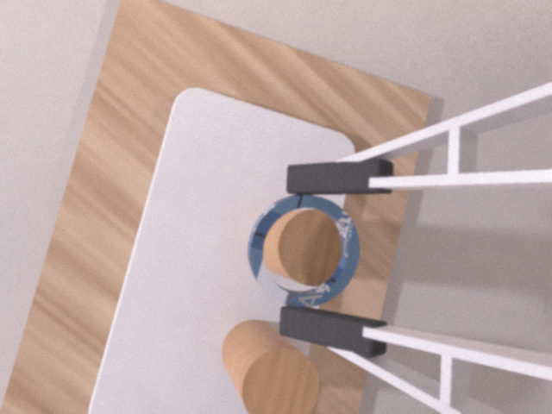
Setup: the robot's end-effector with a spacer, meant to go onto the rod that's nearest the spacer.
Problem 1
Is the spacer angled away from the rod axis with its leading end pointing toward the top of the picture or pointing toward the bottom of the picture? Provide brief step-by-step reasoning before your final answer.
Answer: Leading end at x=301, y=249
10 mm back along its center line: x=312, y=255
If it were straight, that would be at x=313, y=251
The difference has a component of 4.4 px toward the bottom of the picture
At about 4.02 px/mm, that's 4.4 / 4.02 = 1.1 mm
Its back end leans asin(1.1 / 10) = 6° that way, so its leading end points toward the top of the picture
=> Up
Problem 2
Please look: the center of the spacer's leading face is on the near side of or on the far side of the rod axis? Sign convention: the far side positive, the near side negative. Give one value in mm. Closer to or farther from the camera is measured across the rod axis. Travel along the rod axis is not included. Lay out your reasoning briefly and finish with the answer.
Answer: Leading end at x=301, y=249, rod at x=315, y=247
Gap along the axis ≈ 7.9 mm
Pushed straight on, it lands at x=294, y=247
Its miss has a component of 21.7 px to the near side
Scale that way ≈ 3.36 px/mm
Offset = 21.7 / 3.36 = 6.5 mm
=> -6.5
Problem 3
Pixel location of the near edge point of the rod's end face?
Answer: x=278, y=241
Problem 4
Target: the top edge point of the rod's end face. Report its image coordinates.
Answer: x=322, y=209
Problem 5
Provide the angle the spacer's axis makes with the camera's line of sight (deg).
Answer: 18
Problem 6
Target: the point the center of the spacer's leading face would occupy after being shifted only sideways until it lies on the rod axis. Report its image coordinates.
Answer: x=324, y=249
